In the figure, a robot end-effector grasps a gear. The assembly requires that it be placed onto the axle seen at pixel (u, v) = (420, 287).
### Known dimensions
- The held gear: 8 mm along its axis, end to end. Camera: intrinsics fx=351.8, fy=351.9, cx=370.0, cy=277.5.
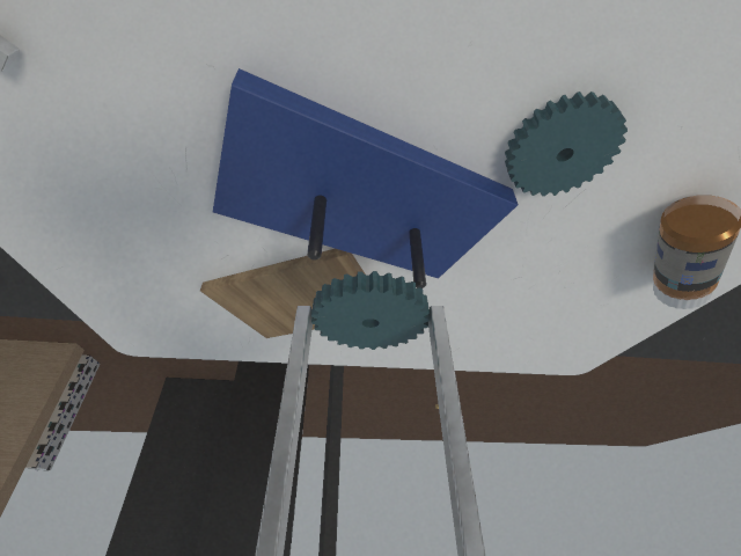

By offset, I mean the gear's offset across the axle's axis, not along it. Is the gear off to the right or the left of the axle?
It's off to the left.
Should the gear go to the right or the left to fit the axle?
It should go to the right.
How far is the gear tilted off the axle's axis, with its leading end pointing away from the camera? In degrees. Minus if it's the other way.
2
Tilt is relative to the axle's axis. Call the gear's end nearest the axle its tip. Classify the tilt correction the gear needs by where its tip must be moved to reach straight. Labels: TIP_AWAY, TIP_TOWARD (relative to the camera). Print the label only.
TIP_TOWARD
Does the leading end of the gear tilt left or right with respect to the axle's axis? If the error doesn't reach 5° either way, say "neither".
neither
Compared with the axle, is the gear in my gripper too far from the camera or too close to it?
It's too close to the camera.
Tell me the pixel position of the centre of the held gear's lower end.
(370, 306)
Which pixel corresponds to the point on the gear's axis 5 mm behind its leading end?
(370, 317)
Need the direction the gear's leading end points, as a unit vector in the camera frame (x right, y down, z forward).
[0.00, -0.79, 0.61]
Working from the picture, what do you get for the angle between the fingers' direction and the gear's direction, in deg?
4
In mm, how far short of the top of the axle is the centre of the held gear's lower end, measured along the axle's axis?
16 mm
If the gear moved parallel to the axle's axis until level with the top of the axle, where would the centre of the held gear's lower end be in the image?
(370, 273)
